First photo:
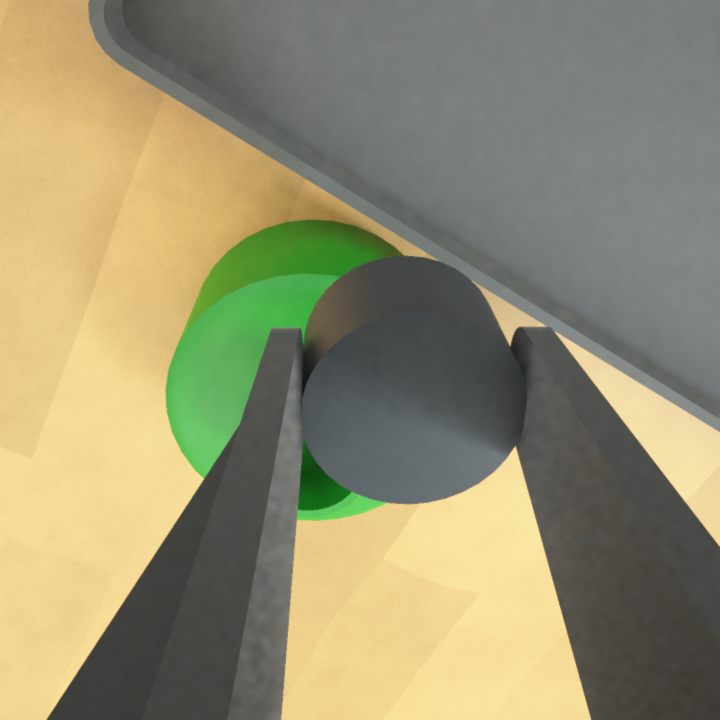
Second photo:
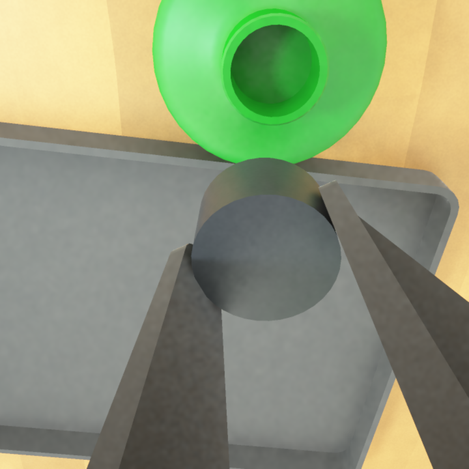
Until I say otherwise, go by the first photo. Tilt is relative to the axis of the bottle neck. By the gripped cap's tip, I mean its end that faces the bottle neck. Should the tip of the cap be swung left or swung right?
It should be swung right.
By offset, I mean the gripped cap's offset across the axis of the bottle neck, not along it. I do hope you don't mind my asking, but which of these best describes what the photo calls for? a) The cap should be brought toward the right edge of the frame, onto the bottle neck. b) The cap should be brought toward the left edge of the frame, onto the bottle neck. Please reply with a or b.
b
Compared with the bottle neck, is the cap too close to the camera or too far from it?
Too close
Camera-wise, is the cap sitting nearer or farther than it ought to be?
nearer
